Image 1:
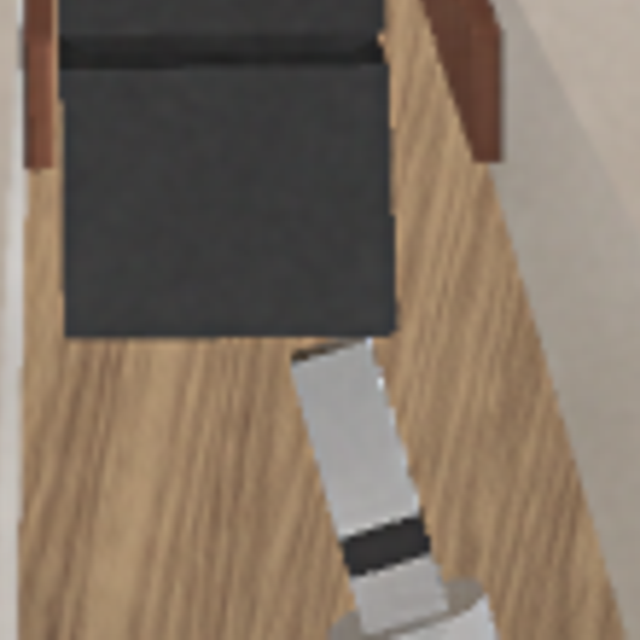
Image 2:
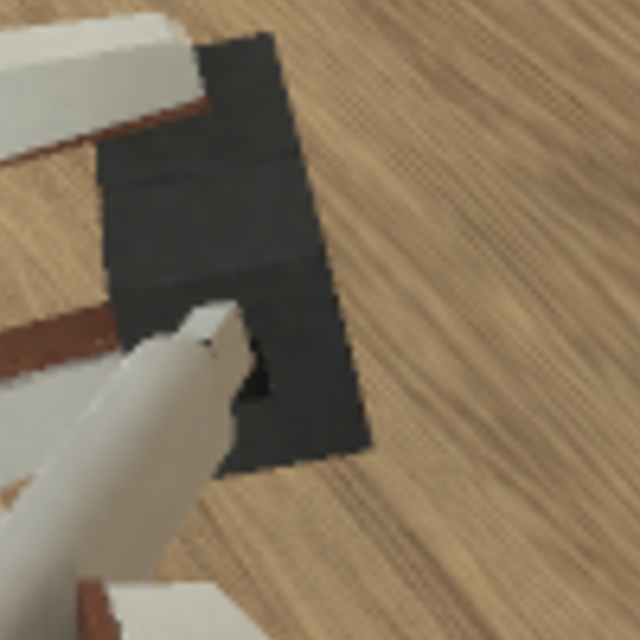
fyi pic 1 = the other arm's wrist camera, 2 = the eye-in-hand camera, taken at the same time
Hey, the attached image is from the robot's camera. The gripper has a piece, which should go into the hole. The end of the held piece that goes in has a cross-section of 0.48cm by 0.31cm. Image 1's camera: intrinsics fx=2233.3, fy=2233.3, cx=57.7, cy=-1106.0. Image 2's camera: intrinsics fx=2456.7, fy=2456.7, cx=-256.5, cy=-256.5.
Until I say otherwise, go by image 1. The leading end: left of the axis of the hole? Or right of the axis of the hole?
right
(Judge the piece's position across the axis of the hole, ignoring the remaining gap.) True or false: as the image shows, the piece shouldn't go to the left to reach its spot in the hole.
False
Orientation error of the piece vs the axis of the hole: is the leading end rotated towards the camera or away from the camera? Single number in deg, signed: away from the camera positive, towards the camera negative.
+14
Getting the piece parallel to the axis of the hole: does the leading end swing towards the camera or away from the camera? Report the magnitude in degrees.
towards, 14°
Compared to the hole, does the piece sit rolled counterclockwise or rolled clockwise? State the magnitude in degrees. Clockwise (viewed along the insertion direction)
counterclockwise, 4°
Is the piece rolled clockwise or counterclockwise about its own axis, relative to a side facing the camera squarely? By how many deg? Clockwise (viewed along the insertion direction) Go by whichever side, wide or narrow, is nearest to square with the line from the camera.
Hard to tell from this view: somewhere between 8° clockwise and 25° counterclockwise. A closer look or another angle would help.
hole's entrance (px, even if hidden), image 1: x=220, y=269
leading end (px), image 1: x=329, y=346
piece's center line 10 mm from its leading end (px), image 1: x=386, y=546
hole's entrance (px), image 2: x=241, y=373
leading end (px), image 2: x=225, y=334
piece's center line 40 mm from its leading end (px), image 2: x=68, y=562
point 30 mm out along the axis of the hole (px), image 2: x=285, y=635
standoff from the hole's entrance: 4.2 mm
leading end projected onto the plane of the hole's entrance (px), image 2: x=220, y=304
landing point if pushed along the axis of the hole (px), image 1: x=326, y=269
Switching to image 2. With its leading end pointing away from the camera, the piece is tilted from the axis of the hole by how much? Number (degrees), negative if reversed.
+15
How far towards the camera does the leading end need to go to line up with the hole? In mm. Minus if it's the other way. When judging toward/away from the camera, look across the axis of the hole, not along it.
-6.2
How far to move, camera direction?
6.2 mm away from the camera.
